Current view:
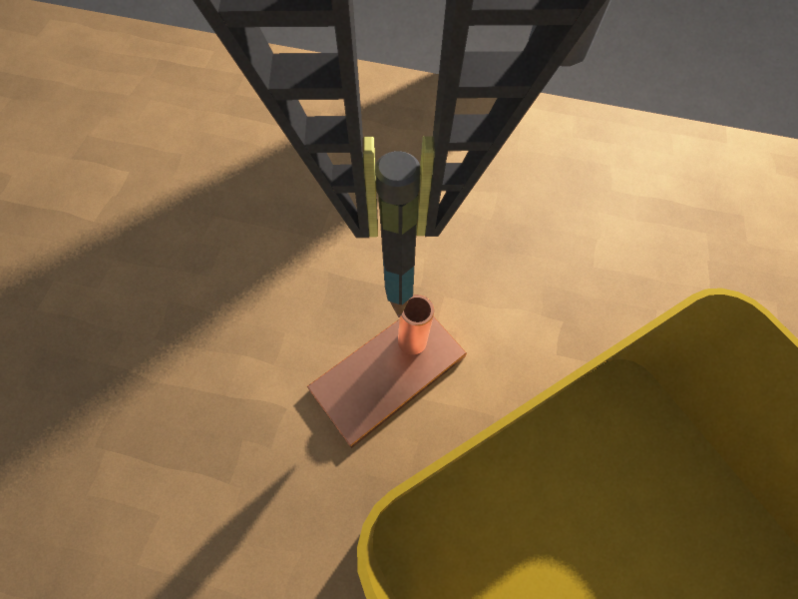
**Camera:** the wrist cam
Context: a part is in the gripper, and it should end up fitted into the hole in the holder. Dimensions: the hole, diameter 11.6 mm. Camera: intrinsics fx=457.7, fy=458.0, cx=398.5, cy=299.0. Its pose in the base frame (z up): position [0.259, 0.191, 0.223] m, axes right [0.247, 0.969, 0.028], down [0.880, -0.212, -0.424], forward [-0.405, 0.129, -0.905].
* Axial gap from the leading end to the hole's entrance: 3.1 mm
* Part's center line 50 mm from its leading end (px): (398, 251)
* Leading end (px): (399, 316)
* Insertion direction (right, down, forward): [-0.03, 0.42, 0.91]

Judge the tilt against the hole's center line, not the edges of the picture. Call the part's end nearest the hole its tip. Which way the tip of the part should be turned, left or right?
It should be turned to the left.

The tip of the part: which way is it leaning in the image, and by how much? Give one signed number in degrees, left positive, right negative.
-2°
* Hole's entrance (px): (417, 309)

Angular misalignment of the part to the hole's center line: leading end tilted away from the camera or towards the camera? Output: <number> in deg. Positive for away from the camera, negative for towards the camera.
-1

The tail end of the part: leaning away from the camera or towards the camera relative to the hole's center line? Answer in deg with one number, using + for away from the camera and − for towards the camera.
1
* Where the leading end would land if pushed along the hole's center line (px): (398, 319)

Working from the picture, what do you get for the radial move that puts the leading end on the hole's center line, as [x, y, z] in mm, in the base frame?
[-2.4, 8.6, 0.0]

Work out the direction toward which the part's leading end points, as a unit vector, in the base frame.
[0.02, 0.03, -1.00]

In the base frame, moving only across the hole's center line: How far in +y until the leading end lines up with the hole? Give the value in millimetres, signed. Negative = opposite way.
8.6

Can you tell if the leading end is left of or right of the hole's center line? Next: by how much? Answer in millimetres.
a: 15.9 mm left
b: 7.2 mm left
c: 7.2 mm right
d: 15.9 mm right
b

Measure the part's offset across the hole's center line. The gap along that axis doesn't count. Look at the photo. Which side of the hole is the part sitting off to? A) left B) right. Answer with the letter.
A

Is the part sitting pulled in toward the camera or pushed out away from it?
Pulled in toward the camera, 5.3 mm.

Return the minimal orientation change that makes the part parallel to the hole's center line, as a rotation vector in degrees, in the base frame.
[-2, 1, 0]
